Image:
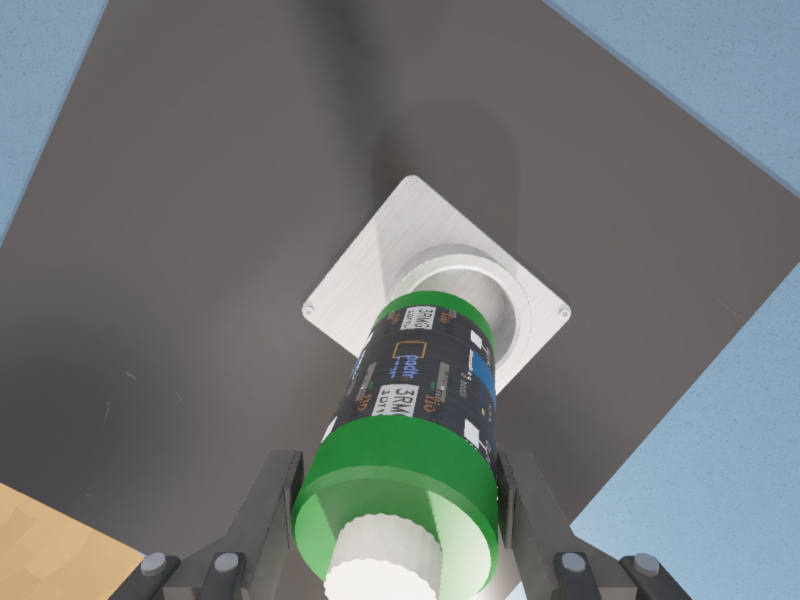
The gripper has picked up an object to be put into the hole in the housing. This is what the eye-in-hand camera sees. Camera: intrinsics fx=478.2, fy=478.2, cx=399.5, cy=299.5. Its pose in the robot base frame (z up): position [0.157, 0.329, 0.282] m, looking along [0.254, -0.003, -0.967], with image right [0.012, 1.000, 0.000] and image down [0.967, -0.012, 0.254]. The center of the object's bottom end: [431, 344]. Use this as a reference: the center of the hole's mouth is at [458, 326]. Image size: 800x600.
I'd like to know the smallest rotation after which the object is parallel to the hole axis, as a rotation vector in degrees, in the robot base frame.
[-10, -12, 0]
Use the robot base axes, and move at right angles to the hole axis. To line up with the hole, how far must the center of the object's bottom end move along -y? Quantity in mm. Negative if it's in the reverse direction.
-17
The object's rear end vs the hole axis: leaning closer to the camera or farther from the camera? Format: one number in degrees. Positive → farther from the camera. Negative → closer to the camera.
9
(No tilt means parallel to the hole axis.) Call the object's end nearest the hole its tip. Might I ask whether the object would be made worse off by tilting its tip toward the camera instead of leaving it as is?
Yes
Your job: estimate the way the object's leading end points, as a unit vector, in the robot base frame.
[-0.20, 0.17, -0.97]
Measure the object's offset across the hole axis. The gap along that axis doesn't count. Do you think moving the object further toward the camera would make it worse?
Yes
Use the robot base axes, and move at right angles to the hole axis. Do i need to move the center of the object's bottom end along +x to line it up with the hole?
Yes
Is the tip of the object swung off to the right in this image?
Yes.
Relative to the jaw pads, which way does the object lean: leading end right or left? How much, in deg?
Right, 10°
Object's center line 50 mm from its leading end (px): [416, 418]
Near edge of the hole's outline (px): [442, 271]
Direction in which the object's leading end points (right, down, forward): [0.17, -0.44, 0.88]
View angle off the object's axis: 32°
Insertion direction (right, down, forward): [0.00, -0.25, 0.97]
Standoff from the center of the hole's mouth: 41 mm
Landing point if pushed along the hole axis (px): [427, 317]
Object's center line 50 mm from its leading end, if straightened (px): [441, 394]
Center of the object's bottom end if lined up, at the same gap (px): [469, 354]
